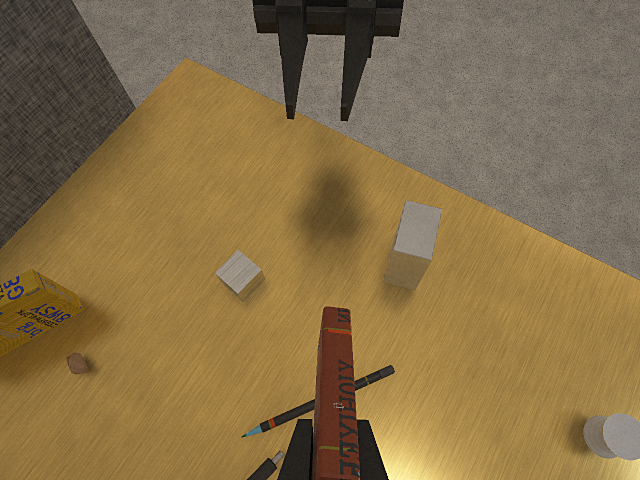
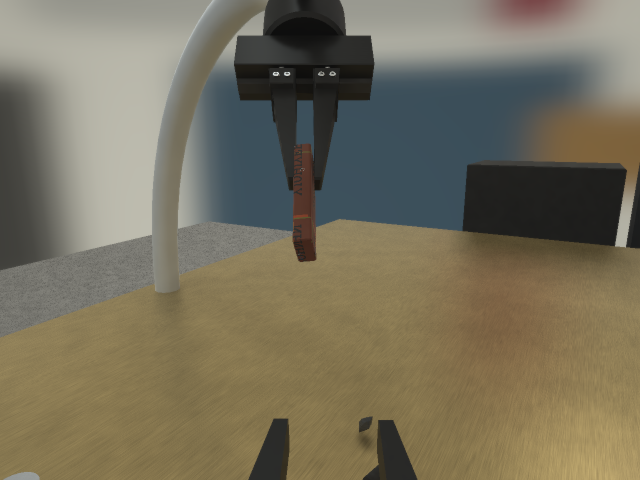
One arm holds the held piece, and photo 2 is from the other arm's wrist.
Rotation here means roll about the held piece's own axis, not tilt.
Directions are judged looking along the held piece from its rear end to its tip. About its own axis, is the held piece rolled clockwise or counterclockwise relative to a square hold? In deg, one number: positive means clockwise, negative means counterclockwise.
7

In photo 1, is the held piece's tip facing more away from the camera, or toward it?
Away

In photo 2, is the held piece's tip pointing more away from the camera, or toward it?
Toward

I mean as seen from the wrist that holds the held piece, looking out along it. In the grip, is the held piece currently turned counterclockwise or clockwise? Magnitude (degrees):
Clockwise, 7°
